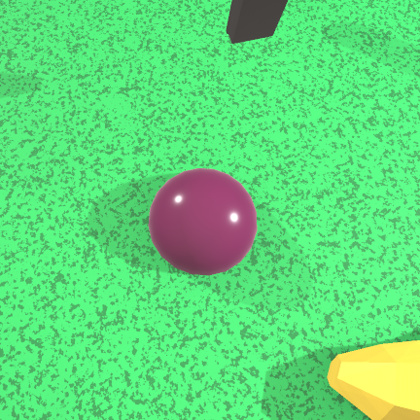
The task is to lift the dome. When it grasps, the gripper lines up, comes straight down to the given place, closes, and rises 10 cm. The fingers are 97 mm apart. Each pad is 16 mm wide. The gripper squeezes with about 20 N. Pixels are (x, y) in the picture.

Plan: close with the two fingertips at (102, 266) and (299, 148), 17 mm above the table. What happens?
It slips out of the fingers as they lift.
